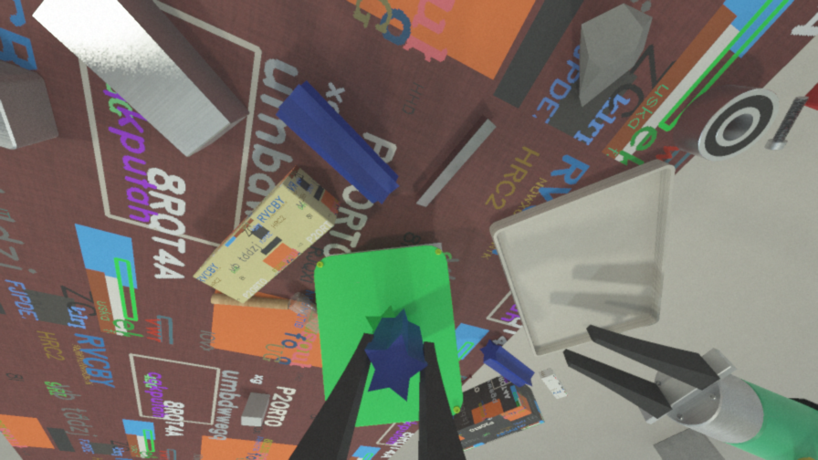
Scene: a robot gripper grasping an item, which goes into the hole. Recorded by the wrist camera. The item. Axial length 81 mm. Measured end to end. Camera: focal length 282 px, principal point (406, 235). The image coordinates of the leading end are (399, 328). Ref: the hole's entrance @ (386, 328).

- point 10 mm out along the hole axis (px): (384, 332)
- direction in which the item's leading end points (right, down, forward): [0.01, 0.12, 0.99]
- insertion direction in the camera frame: [0.02, 0.06, 1.00]
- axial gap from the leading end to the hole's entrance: 2.9 mm
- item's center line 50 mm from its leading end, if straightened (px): (395, 354)
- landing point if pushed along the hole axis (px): (399, 327)
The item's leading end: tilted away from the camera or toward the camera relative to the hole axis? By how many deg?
away, 4°
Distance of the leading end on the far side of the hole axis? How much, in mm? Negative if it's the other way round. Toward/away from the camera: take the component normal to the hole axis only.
-3.5
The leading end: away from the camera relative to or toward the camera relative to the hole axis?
toward
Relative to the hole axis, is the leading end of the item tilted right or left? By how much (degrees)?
0°
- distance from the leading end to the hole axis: 9.7 mm
